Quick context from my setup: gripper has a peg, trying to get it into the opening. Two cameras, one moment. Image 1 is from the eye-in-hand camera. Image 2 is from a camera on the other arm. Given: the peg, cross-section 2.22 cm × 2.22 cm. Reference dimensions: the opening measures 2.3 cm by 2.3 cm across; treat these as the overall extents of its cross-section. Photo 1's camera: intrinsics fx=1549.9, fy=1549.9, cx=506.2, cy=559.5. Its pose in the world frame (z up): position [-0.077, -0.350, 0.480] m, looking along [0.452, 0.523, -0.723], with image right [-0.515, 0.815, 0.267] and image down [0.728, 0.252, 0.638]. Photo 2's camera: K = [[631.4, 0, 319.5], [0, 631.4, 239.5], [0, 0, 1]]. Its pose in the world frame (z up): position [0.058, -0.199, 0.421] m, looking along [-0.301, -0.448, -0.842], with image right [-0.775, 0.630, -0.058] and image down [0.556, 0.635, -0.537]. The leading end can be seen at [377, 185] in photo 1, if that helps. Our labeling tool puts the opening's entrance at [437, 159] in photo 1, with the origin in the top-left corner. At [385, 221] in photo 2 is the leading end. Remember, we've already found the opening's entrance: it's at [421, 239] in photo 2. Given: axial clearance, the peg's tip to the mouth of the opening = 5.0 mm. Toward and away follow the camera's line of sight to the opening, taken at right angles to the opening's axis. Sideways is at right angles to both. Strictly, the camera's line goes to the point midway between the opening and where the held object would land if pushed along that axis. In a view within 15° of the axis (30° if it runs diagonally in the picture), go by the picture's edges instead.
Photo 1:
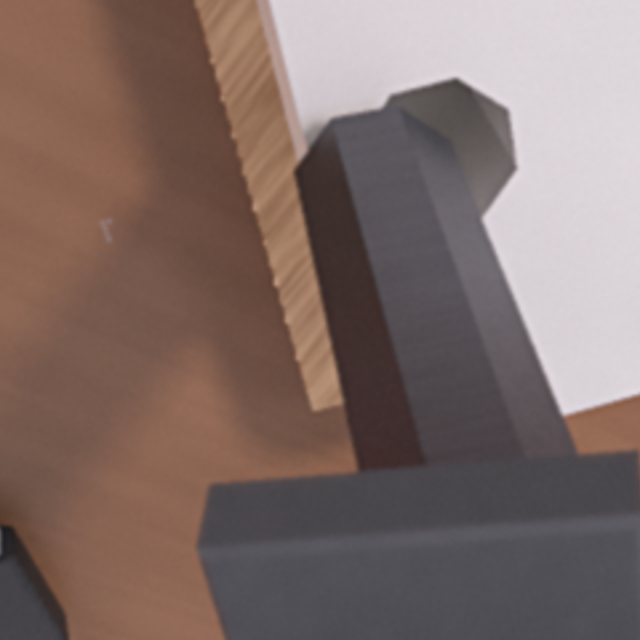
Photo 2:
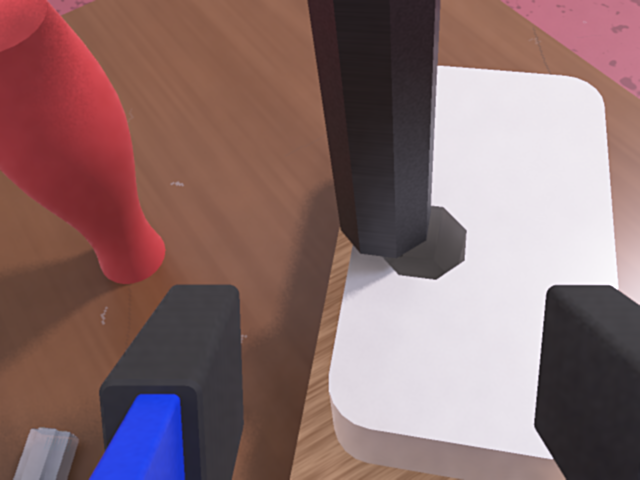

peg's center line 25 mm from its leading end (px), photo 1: [403, 271]
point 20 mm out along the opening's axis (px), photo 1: [472, 226]
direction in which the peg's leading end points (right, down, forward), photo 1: [-0.20, -0.62, 0.76]
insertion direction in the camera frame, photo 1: [-0.27, -0.64, 0.72]
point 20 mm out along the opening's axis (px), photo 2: [428, 194]
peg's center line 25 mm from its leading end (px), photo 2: [382, 154]
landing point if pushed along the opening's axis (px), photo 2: [385, 231]
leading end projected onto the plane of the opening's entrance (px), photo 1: [370, 169]

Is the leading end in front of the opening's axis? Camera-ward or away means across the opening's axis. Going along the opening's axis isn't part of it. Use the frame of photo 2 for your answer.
no

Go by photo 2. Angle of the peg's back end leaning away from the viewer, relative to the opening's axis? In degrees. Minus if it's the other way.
+3

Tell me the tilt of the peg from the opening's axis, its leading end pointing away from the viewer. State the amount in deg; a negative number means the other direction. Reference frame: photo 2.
-3

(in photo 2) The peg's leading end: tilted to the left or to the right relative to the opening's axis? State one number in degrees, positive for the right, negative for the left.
+4

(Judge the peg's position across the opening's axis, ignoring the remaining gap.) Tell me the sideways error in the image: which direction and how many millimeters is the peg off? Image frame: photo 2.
Left, 9.7 mm

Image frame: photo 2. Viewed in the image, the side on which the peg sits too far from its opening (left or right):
Left

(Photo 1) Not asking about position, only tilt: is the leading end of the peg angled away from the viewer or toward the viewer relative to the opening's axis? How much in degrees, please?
4° away

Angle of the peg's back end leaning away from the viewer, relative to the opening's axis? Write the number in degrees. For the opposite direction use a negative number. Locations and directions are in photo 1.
-4
